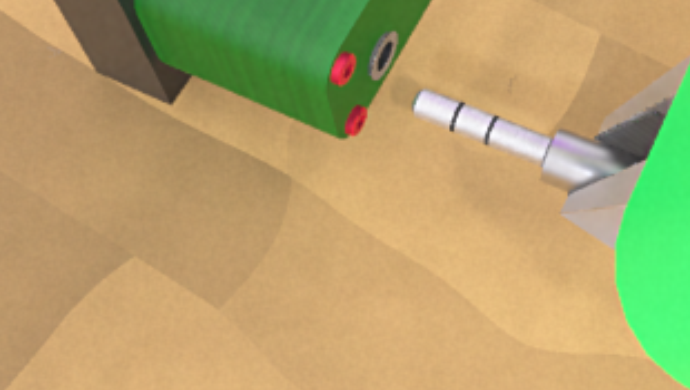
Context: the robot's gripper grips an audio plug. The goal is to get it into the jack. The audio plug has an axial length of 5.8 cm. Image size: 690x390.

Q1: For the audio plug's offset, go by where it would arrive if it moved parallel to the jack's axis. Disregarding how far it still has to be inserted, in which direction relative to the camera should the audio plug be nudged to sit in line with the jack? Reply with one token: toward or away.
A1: away

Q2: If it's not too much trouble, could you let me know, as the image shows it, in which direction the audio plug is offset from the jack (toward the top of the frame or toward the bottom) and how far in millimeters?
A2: Toward the bottom of the frame, 6.0 mm

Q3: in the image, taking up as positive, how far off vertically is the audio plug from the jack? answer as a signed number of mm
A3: -6.0 mm

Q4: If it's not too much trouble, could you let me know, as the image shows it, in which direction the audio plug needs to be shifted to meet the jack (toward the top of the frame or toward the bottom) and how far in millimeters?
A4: Toward the top of the frame, 6.0 mm
